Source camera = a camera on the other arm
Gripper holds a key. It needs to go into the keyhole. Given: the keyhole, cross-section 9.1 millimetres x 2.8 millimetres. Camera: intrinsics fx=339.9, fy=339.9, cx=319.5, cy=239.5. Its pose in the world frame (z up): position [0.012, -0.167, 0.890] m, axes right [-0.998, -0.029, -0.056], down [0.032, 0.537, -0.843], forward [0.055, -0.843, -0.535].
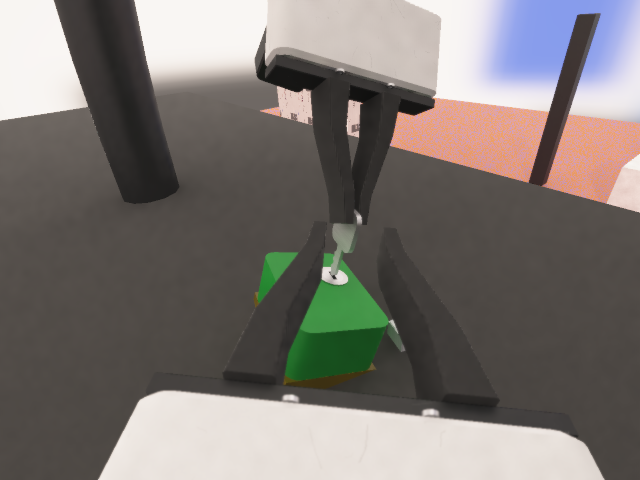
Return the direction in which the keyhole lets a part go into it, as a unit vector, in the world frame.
[0.29, 0.12, -0.95]
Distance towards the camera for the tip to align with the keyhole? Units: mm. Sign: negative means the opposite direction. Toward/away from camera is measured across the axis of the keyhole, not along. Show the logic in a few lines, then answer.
Tip at (332, 274), keyhole at (332, 275)
Gap along the axis ≈ 0.2 mm
Pushed straight in, it lands at (332, 274)
Its miss has a component of 0.5 px further from the camera
Scale that way ≈ 0.76 px/mm
Offset = 0.5 / 0.76 = 0.7 mm
Answer: 0.7
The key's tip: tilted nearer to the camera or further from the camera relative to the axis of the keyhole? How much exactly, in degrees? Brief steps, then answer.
Tip at (332, 274)
30 mm back along its center line: (343, 235)
If it were straight, that would be at (344, 234)
The difference has a component of 0.7 px nearer to the camera
At about 0.63 px/mm, that's 0.7 / 0.63 = 1.1 mm
Its back end leans asin(1.1 / 30) = 2° that way, so its tip points further from the camera
Answer: further, 2°
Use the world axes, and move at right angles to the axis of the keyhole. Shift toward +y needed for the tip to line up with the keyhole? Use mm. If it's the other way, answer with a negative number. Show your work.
Move to the right ≈ 0.4 mm, along [-0.95, 0.18, -0.26]
Move further from the camera ≈ -0.6 mm, along [-0.14, -0.98, -0.17]
y: 0.4 × 0.18 + -0.6 × -0.98 = 0.7 mm
Answer: 0.7
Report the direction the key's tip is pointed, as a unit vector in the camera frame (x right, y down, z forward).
[-0.22, 0.86, 0.45]
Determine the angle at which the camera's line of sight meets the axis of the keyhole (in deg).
60°
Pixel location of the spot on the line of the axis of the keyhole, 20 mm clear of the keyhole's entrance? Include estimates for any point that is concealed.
(340, 249)
